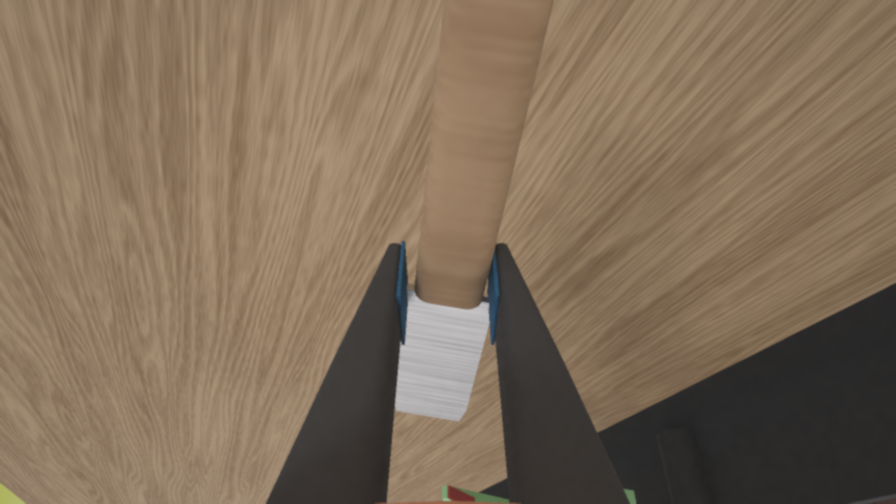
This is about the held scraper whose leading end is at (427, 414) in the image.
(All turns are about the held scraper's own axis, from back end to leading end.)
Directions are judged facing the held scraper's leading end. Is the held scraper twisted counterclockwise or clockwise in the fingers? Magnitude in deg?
Counterclockwise, 7 deg
